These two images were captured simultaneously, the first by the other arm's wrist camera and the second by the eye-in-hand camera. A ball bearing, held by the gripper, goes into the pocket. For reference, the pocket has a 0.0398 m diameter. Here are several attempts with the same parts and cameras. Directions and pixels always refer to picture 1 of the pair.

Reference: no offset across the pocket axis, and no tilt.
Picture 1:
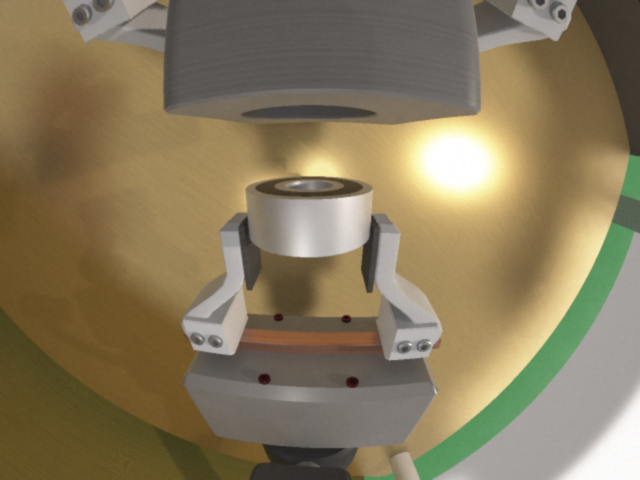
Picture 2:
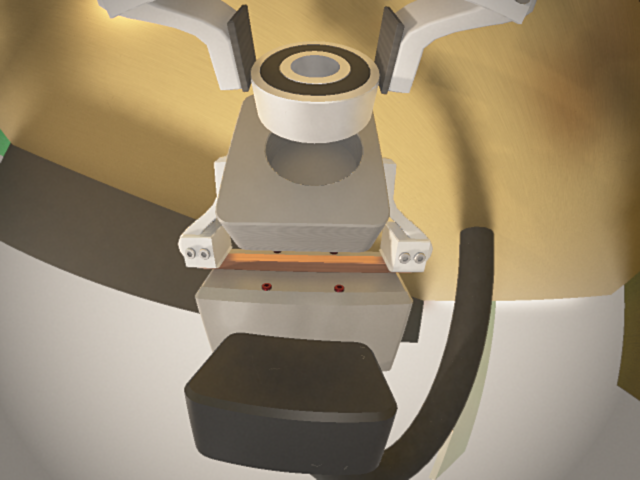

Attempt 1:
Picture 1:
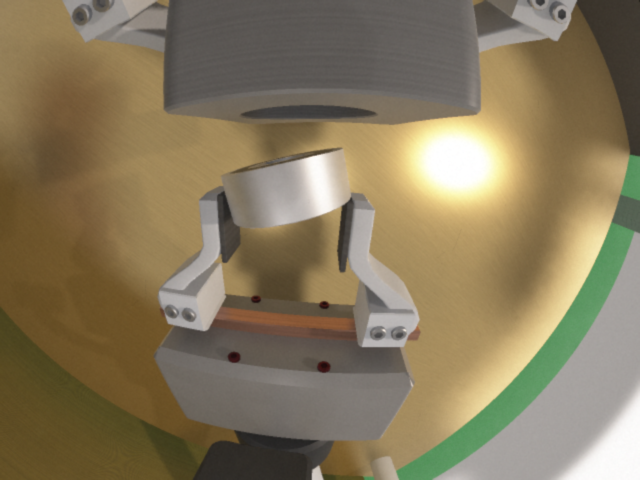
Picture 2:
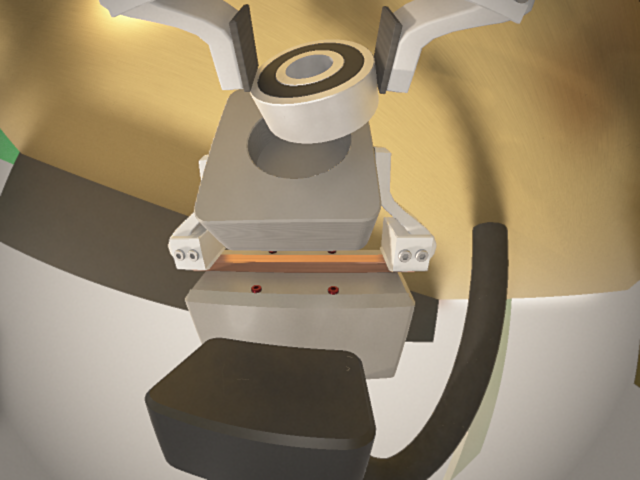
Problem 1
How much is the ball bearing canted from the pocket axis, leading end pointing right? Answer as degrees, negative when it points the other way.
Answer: -10.9
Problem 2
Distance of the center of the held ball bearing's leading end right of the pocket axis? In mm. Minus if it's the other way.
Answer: -9
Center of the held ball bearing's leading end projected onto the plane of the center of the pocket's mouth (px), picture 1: (280, 115)
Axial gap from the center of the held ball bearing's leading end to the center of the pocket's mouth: 14 mm
